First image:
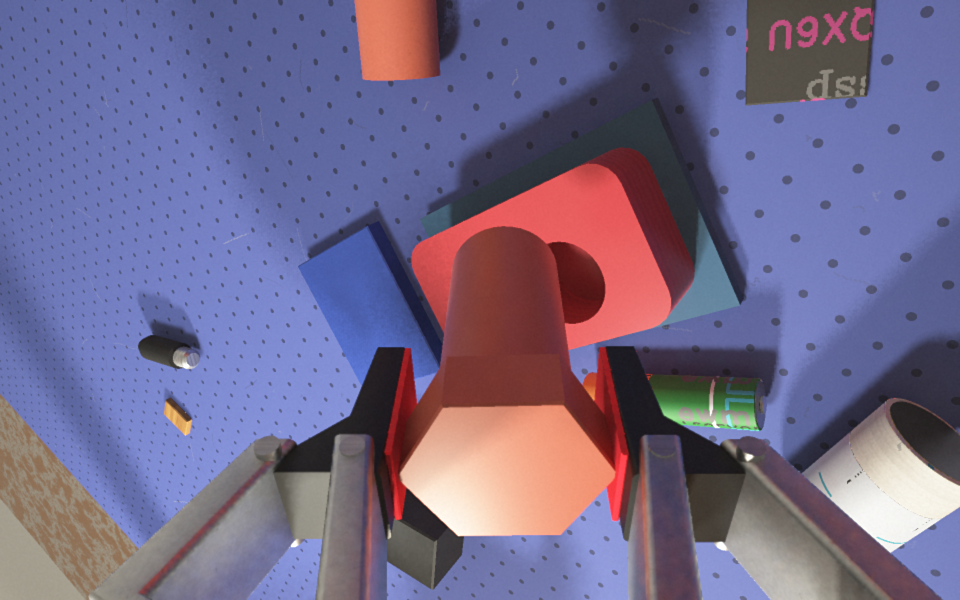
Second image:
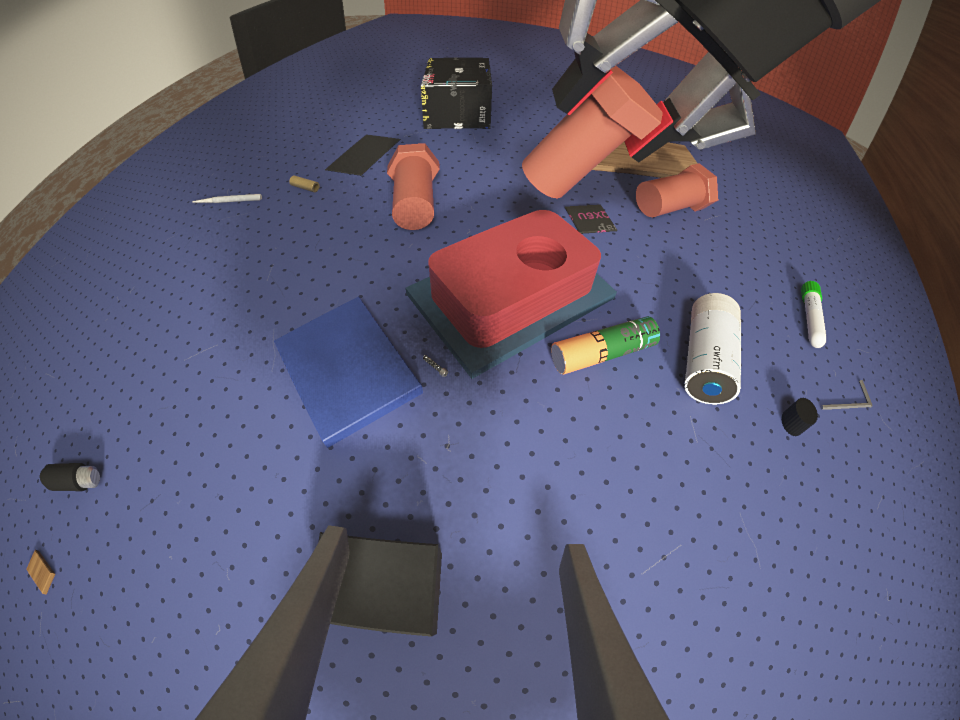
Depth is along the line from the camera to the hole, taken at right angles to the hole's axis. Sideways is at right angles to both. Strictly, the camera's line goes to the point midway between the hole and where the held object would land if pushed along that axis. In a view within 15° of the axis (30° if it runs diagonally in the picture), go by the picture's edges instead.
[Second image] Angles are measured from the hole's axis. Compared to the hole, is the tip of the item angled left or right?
Left.
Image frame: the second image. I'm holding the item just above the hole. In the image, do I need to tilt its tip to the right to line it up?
Yes
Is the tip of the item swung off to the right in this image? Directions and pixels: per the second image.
No.
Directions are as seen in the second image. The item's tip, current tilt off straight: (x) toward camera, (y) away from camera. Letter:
y
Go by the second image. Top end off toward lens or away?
toward
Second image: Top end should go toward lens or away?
away
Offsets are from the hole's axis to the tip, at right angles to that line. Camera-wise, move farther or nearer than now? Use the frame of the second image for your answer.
Nearer
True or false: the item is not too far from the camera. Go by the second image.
False
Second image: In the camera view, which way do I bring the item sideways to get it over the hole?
To the right
